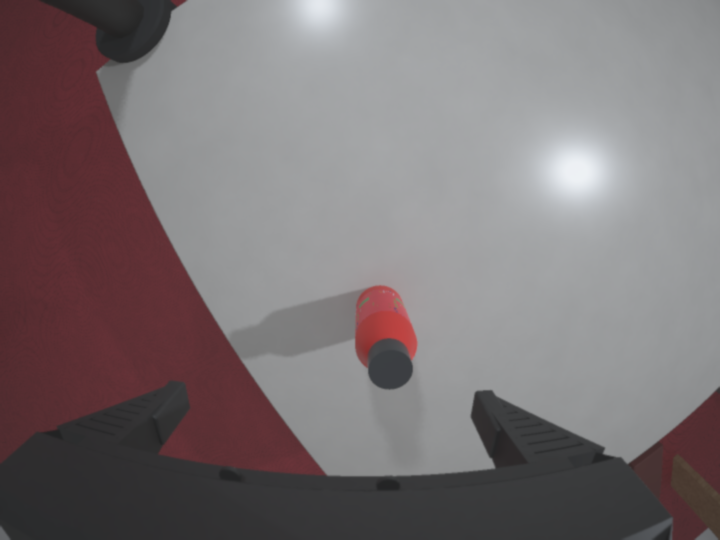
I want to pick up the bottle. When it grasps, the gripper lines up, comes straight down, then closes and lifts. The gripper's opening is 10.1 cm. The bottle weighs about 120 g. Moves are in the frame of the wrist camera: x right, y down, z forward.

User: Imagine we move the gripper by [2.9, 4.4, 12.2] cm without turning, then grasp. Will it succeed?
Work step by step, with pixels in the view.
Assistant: Open fingertips: [312, 400] and [456, 399]
Their height above the table: 11.0 cm
Way in: clear.
Between the pads: nothing. They close 1.4 cm to the side of it.
Answer: No
